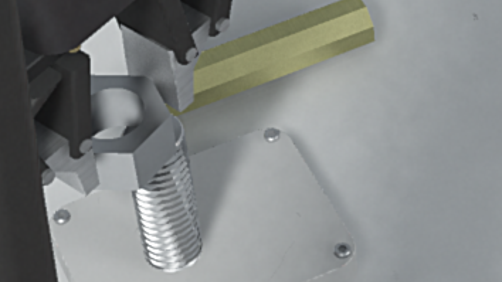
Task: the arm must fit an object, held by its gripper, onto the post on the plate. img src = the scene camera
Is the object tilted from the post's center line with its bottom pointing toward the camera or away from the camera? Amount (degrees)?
0.0°

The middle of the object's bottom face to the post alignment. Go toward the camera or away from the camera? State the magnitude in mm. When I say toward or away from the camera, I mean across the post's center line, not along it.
away, 5.0 mm

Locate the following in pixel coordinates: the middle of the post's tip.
[152, 132]

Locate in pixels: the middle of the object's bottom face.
[118, 151]

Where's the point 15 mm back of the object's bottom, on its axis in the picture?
[111, 117]

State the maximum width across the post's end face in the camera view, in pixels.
59 px

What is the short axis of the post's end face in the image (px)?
42 px

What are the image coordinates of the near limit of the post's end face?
[156, 153]

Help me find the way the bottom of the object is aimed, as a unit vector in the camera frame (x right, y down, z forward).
[0.05, 0.75, 0.65]

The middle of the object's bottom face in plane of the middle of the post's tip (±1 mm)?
yes

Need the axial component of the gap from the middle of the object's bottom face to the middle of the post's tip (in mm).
0.2 mm
